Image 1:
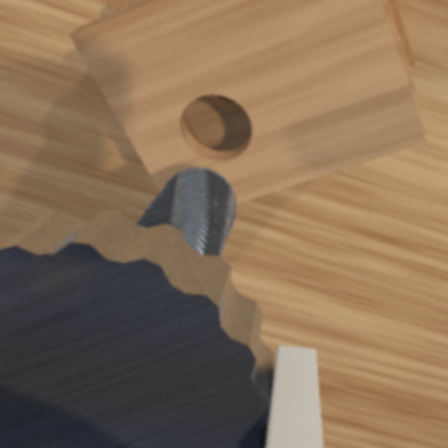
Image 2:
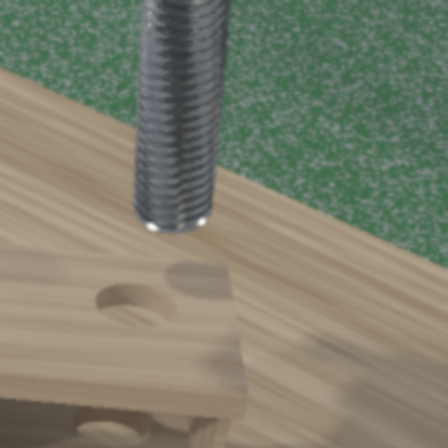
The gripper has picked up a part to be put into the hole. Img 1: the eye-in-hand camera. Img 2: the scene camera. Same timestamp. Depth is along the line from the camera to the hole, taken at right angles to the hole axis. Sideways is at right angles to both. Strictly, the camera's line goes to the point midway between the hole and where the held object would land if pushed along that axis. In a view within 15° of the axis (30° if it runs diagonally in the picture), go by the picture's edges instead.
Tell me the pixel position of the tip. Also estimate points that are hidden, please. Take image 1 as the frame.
(200, 202)
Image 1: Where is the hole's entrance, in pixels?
(216, 128)
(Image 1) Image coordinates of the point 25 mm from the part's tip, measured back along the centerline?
(185, 229)
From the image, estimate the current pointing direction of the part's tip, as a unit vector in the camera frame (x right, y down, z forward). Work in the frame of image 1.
[-0.05, -0.33, 0.94]
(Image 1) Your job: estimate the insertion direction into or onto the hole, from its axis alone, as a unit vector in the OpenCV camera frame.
[0.00, -0.57, 0.82]
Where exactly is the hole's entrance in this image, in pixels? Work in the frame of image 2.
(135, 305)
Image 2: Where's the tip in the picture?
(172, 209)
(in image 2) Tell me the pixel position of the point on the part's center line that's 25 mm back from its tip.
(177, 130)
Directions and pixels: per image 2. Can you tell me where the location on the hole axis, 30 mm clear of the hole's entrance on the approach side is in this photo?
(156, 199)
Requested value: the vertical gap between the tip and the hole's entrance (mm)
22.6
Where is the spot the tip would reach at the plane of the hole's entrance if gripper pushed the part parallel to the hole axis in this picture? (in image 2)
(156, 287)
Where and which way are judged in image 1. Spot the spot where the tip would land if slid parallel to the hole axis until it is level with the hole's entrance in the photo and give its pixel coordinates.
(213, 163)
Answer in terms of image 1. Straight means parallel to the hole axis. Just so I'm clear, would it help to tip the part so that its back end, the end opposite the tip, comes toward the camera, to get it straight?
No
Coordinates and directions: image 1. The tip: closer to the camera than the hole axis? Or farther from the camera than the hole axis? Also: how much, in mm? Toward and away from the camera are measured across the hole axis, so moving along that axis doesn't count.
10.9 mm farther
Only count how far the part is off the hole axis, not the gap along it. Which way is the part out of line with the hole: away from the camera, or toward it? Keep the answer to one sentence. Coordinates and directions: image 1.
It is out of line away from the camera.
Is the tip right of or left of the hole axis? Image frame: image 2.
right
